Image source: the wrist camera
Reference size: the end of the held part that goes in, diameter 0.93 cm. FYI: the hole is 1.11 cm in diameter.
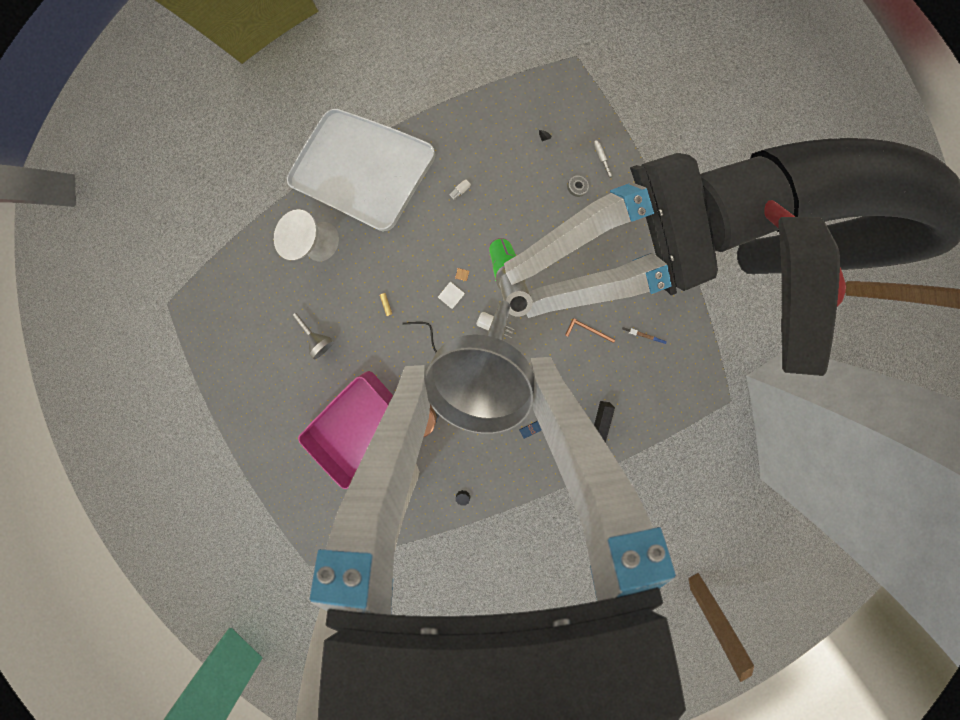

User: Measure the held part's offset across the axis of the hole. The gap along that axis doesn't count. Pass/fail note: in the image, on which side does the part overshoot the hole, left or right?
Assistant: Left

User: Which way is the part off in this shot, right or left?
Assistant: It's off to the left.

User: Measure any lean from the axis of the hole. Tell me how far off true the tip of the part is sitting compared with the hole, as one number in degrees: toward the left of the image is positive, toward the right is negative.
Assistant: -13°

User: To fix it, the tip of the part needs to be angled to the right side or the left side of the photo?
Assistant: It needs to be angled to the left side.
